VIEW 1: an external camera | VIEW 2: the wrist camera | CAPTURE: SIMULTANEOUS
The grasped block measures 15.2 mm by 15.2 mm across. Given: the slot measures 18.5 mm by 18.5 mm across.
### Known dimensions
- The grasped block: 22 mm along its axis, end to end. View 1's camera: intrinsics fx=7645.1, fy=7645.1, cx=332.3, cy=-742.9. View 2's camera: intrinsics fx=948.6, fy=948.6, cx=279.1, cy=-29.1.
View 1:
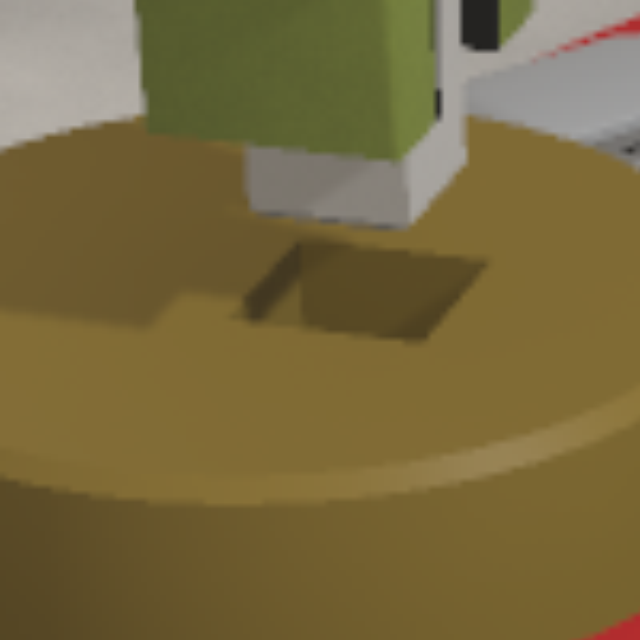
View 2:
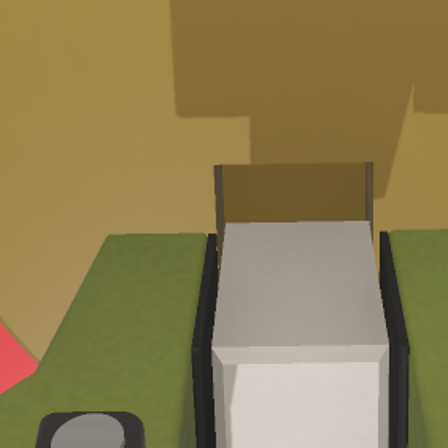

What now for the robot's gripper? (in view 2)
It's lined up and straight, so guide it straight in.
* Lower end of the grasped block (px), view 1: x=358, y=195
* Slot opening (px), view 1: x=360, y=289
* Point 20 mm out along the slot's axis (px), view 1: x=353, y=83
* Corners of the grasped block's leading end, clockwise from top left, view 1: x=314, y=159, x=452, y=175, x=402, y=232, x=263, y=215
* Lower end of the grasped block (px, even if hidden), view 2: x=298, y=279
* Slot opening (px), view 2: x=294, y=234
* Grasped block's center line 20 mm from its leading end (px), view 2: x=301, y=410
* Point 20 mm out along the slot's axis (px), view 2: x=296, y=344
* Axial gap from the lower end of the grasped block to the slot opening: 9.1 mm
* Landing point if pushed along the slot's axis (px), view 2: x=297, y=234
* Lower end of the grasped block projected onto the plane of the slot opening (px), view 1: x=361, y=288
